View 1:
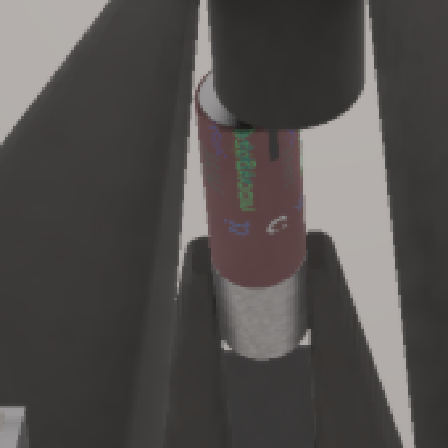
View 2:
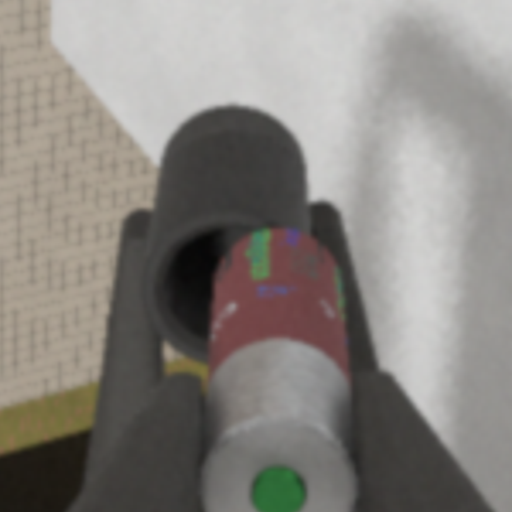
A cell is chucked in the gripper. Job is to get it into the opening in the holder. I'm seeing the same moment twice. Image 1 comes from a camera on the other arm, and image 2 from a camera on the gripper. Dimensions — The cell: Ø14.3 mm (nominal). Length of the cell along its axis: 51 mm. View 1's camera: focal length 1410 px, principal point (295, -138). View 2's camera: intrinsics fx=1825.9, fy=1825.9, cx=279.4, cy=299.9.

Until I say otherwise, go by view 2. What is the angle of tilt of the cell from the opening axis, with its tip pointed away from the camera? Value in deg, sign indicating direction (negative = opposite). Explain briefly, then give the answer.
If it were straight, the cell would be seen about 24° from end-on
It's seen about 21° from end-on
Its tail end leans 24 - 21 = 3° toward the camera, so its tip points away from the camera
So: 3
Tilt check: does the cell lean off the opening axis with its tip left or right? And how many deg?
0°
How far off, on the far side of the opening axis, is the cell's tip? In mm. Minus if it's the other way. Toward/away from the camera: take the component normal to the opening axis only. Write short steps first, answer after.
View 2: tip at (278, 286), opening at (227, 291)
View 1: tip at (246, 93), opening at (289, 79)
Let g be the gap along the axis, d the offset away from view 2's camera, and s the offset to the right in view 2
s ≈ 5.9 mm
In view 2 it looks -0.8 mm out along the axis: 0.4 g + 0.91 d - 0.03 s = -0.8
In view 1 it looks 1.6 mm out along the axis: 0.74 g + 0.67 d + 0.03 s = 1.6
Solving: g = 4.2 mm, d = -2.5 mm
So: -2.5
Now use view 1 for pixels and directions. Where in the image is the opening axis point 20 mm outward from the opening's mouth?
(294, 186)
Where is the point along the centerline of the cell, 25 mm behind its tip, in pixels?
(255, 215)
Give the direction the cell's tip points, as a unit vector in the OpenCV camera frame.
[-0.04, -0.81, -0.58]
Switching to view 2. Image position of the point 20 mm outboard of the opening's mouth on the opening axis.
(223, 366)
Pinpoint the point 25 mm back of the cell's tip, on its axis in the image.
(278, 375)
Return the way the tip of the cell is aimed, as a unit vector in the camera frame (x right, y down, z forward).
[0.00, -0.37, 0.93]
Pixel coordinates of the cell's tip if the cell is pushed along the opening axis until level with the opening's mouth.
(278, 272)
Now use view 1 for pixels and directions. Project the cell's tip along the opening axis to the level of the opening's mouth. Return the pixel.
(244, 70)
